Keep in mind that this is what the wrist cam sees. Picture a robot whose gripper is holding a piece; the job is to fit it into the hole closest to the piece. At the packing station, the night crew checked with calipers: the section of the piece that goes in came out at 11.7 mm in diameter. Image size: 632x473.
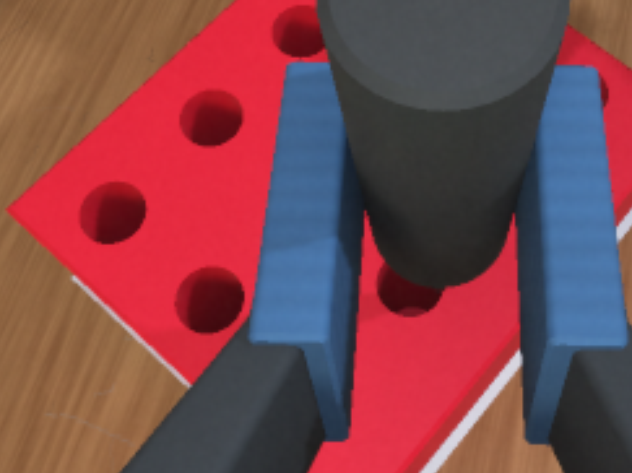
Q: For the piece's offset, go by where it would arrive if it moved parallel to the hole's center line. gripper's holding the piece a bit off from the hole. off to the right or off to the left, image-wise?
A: to the right

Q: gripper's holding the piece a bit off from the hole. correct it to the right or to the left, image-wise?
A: to the left

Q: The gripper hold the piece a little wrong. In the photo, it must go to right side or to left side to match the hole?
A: Left side

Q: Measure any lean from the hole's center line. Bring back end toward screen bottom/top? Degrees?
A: Toward screen top, 3.1°

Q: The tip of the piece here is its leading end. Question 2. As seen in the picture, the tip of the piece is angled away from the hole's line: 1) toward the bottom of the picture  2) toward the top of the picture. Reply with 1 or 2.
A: 2
